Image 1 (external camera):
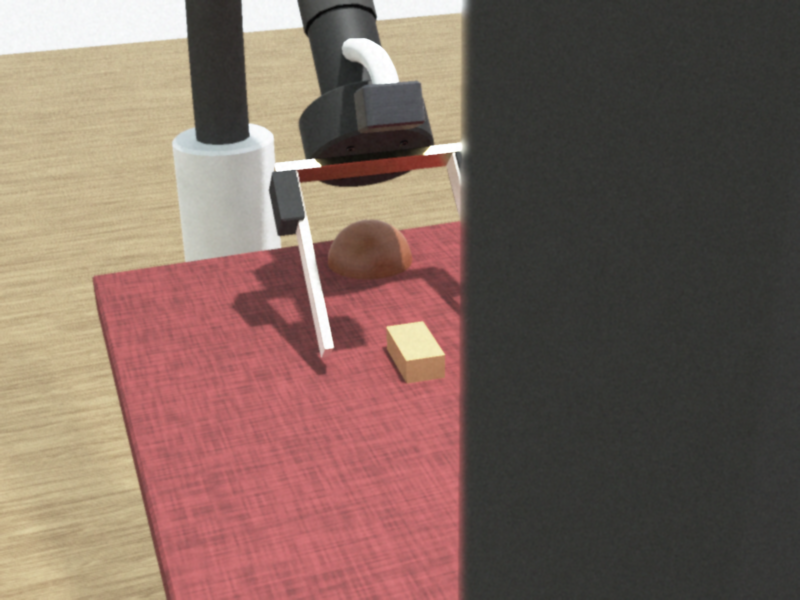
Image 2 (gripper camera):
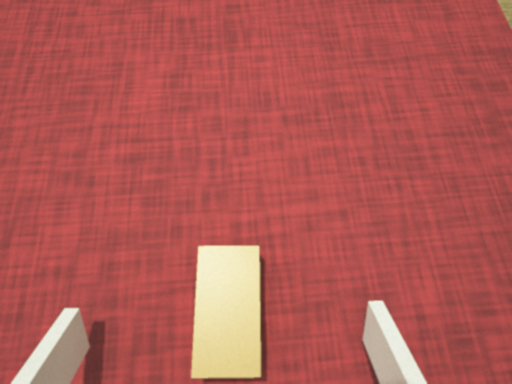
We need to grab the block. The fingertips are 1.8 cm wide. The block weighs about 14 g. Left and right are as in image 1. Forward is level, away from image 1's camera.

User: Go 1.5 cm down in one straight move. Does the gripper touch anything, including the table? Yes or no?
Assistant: Yes
